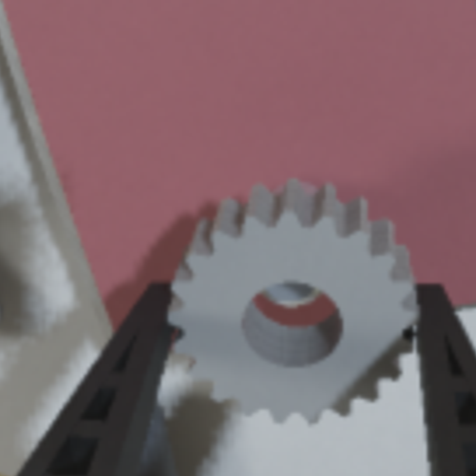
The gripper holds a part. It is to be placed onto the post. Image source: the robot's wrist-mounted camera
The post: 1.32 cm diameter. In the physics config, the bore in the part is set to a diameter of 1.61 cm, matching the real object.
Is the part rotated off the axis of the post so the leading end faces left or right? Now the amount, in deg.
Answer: 0°

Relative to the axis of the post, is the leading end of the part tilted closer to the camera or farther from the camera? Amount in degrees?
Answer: 0°

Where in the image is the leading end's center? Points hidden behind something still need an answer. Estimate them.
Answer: [296, 287]

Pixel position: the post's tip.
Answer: [289, 278]

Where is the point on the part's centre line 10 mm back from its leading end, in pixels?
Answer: [293, 318]

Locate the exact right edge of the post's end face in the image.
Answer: [316, 281]

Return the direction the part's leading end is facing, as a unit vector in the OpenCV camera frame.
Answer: [0.00, -0.53, 0.85]

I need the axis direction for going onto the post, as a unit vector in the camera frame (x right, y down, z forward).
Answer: [0.00, -0.53, 0.85]

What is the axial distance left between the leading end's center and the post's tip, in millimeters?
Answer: 2

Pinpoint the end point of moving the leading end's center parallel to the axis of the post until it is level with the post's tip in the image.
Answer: [296, 282]

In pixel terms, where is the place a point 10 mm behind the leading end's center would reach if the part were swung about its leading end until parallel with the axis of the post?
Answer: [293, 318]
